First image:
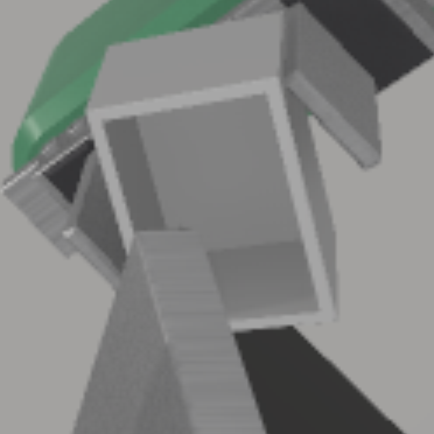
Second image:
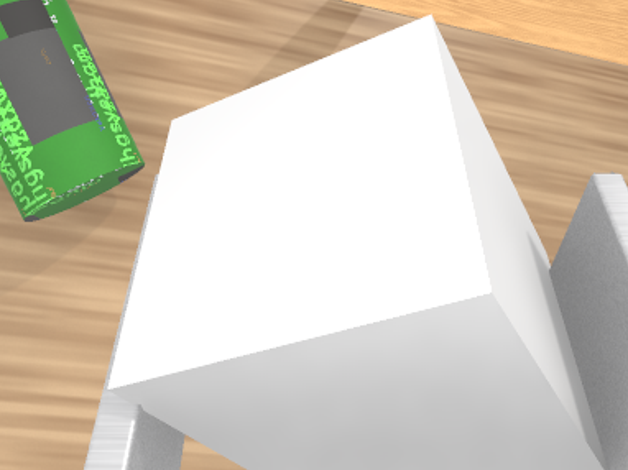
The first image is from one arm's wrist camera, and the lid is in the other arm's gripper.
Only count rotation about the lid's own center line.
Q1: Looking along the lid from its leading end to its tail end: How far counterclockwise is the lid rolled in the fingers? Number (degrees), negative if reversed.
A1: -28
